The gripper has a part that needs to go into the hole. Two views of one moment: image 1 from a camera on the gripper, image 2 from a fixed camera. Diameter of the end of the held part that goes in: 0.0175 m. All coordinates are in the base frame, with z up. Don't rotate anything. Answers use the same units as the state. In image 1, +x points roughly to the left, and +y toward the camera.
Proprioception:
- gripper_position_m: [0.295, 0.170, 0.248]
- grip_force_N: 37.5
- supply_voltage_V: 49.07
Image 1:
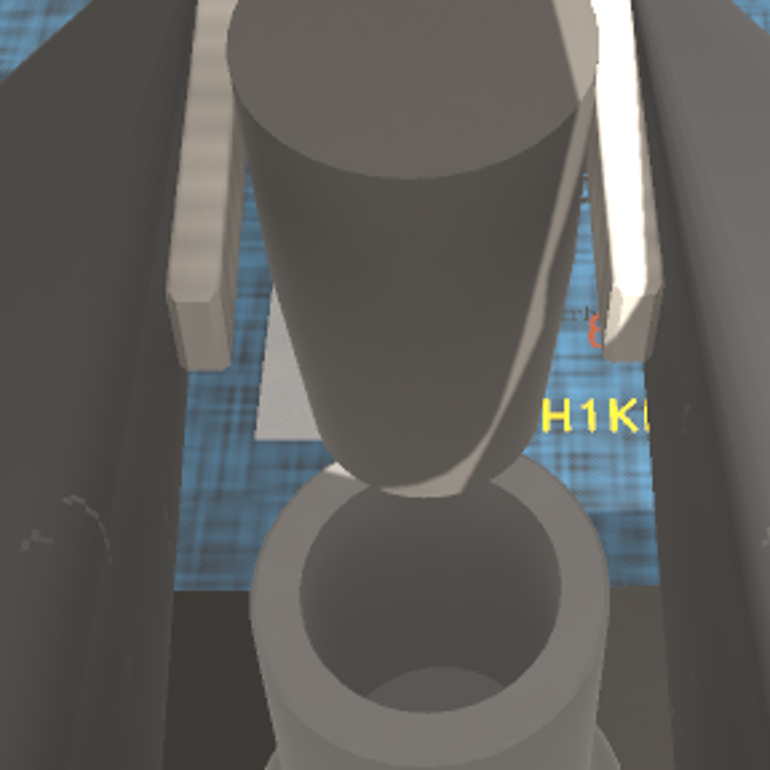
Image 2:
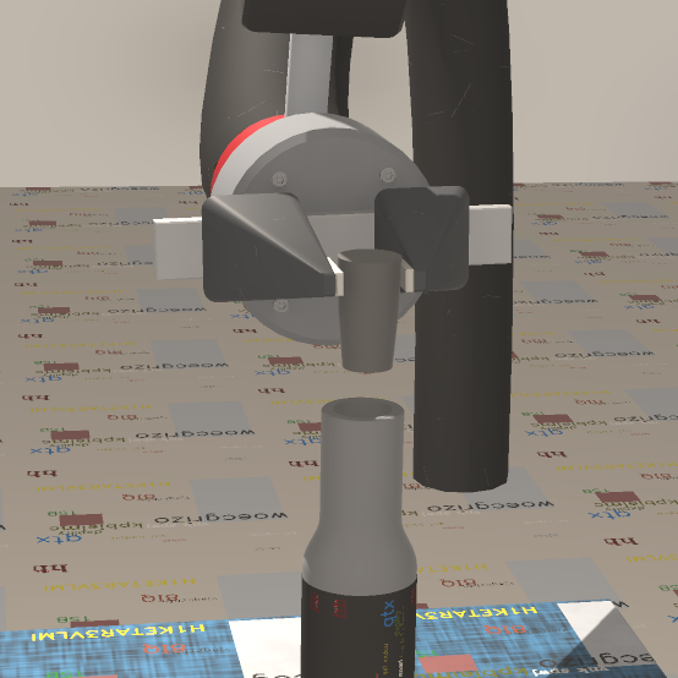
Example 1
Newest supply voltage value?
49.07 V
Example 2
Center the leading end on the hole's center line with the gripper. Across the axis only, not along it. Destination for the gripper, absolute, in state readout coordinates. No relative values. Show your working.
Now at [0.295, 0.170, 0.248]
Move by [0.001, 0.006, 0.000]
x: 0.295 + 0.001 = 0.296
y: 0.170 + 0.006 = 0.176
z: 0.248 + 0.000 = 0.248
=> [0.296, 0.176, 0.248]
